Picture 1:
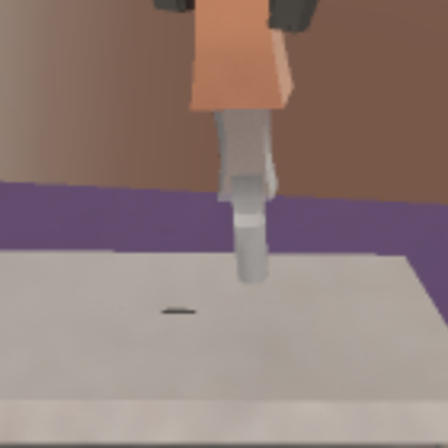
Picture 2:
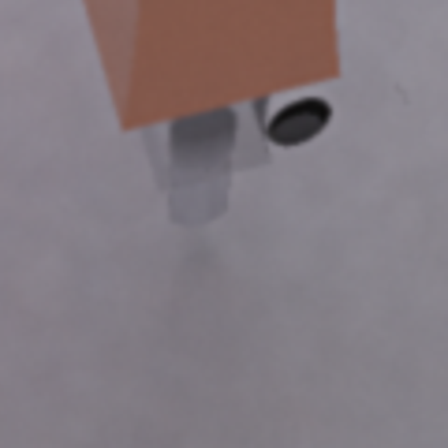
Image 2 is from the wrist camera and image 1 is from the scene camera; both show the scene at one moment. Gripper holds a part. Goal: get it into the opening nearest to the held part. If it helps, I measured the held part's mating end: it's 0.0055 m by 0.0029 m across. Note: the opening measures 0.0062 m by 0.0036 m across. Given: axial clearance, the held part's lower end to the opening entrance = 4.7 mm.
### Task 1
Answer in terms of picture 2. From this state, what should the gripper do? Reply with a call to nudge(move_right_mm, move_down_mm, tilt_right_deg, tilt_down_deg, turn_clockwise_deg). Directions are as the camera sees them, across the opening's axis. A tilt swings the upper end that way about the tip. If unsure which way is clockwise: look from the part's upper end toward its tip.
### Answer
nudge(9.4, -9.5, -1, 13, -13)
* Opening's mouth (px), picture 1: (178, 311)
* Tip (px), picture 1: (252, 281)
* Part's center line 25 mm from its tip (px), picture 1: (244, 144)
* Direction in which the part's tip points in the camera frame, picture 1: [0.03, 0.98, 0.21]
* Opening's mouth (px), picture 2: (299, 121)
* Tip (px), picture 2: (198, 214)
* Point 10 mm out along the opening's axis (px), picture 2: (307, 96)
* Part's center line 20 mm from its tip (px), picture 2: (204, 117)
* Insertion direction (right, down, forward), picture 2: [0.02, 0.11, 0.99]
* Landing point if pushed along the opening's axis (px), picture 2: (197, 223)
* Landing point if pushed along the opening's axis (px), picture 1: (251, 307)
